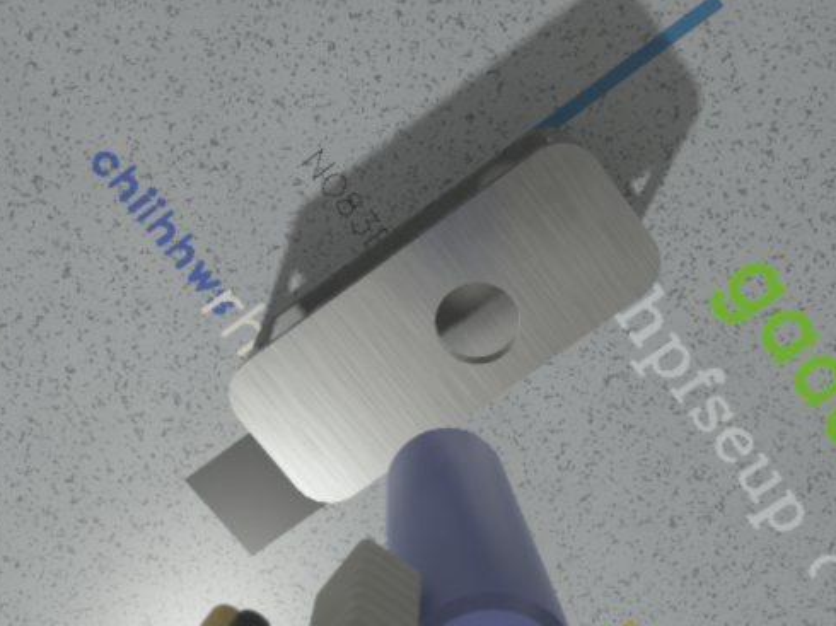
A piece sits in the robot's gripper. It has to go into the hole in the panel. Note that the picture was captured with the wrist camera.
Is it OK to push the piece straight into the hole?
No. Swing the piece's rear end 5 degrees left and 9 degrees farther from the camera, pivoting on its tip. Shift the piece 10 mm right and 4 mm closer to the camera. Then guide it straight in.
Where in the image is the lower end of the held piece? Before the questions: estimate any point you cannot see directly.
(445, 485)
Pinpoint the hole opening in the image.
(477, 323)
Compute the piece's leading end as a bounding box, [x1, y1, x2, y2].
[392, 432, 498, 537]
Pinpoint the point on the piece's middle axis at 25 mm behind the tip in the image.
(455, 532)
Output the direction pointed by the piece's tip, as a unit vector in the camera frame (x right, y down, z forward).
[-0.07, -0.05, 1.00]
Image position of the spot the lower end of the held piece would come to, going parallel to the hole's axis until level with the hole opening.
(444, 337)
